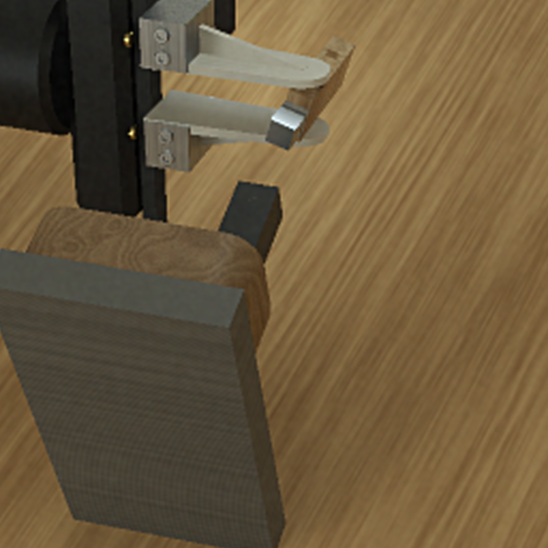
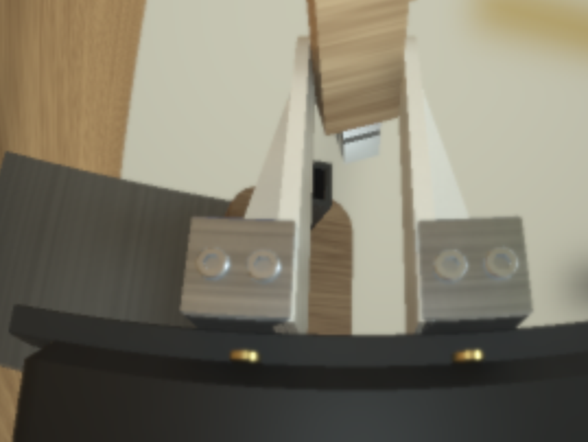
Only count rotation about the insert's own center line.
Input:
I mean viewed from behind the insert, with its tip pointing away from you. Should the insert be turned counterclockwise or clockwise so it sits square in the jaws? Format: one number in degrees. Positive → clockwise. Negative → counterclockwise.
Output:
16
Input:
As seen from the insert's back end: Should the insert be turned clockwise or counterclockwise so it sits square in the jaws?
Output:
Clockwise
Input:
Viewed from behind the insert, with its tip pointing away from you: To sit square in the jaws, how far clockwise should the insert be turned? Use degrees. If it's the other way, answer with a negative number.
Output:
16
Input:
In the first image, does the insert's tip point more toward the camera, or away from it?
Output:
Toward
